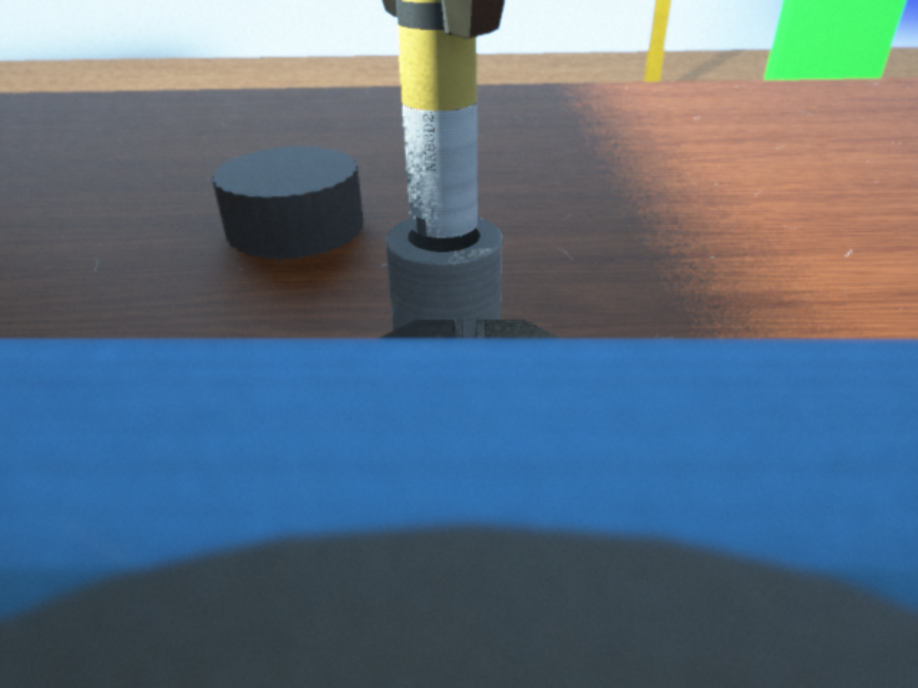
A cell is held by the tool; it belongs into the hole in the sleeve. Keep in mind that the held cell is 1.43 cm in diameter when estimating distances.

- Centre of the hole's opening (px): (444, 235)
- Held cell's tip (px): (444, 224)
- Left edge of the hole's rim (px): (407, 236)
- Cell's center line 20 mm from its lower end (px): (440, 130)
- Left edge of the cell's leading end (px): (410, 225)
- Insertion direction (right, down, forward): [0.01, 0.82, 0.57]
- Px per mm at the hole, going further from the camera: 2.0
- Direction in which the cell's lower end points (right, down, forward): [0.01, 0.82, 0.57]
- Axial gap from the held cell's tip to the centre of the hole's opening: 2.5 mm
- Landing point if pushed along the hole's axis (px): (444, 235)
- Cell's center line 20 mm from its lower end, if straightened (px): (441, 131)
